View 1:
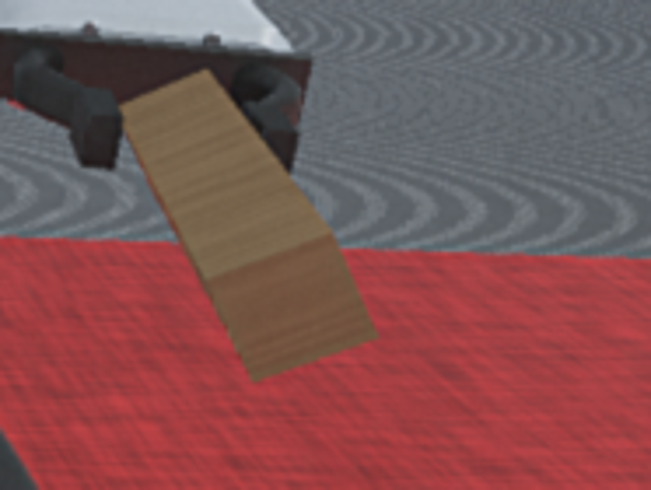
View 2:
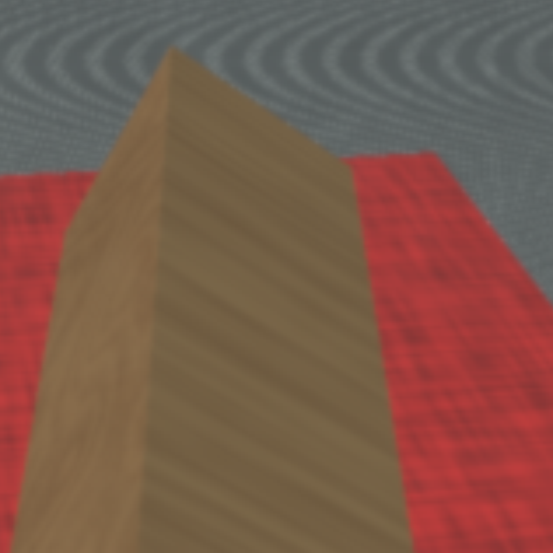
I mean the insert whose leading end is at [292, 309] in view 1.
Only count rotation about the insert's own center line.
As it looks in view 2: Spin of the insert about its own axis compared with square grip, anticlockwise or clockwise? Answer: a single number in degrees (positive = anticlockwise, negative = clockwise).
-31
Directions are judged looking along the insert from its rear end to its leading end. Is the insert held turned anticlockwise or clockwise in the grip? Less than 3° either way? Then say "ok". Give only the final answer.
Clockwise
